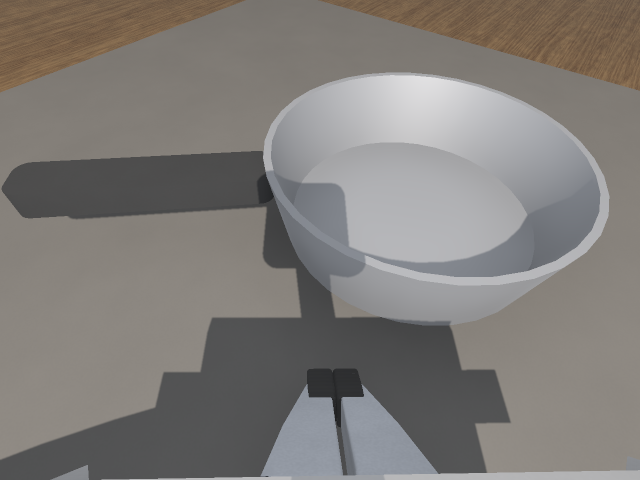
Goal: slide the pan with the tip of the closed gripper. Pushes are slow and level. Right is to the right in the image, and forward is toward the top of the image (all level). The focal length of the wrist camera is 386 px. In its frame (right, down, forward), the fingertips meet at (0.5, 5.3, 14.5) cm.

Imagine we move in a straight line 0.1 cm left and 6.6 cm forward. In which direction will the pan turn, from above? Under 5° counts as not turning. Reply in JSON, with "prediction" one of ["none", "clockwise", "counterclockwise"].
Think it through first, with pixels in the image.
The push goes from (332, 381) to (327, 247).
In the image, it goes mostly up.
The center of mass is at (401, 196). Projected to the push's height, it's at (399, 205).
The push's line passes left of the center of mass.
Pushing up, left of the center of mass, turns it clockwise.
Answer: {"prediction": "clockwise"}
